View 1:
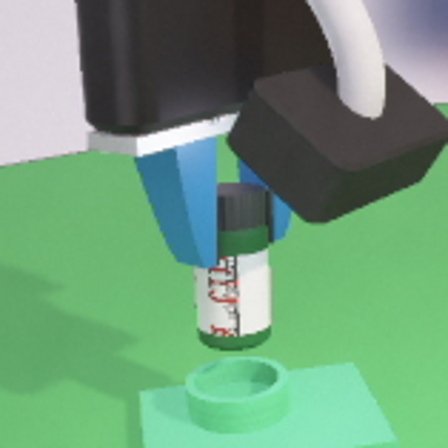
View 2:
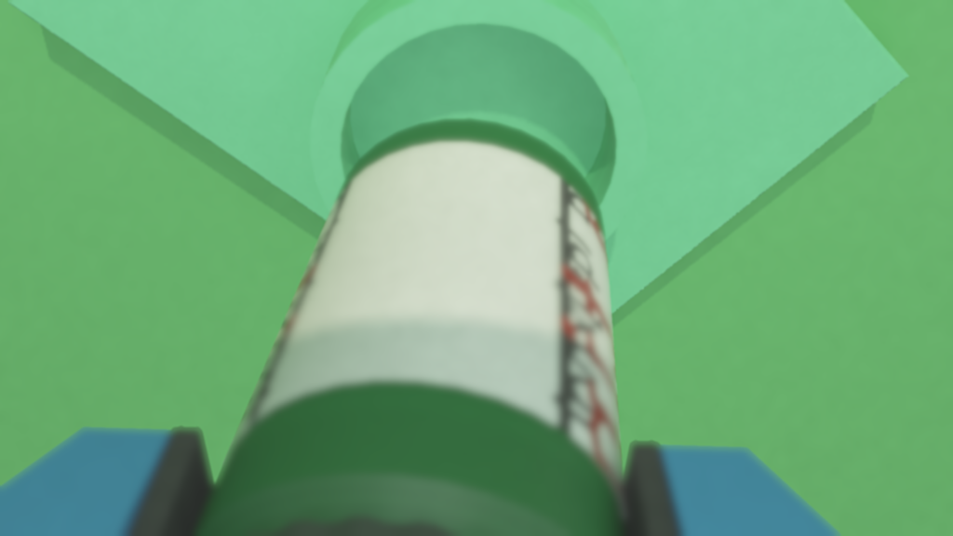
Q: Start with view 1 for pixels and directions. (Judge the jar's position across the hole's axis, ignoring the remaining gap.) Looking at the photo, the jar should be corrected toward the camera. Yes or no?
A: Yes
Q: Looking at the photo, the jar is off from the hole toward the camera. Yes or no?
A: No
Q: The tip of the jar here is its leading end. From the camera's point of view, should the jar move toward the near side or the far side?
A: Toward the near side.
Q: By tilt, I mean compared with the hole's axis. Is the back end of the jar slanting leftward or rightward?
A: It slants rightward.
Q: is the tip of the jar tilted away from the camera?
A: no
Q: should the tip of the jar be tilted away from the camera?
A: yes
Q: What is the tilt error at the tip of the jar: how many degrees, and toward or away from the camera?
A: 5° toward the camera
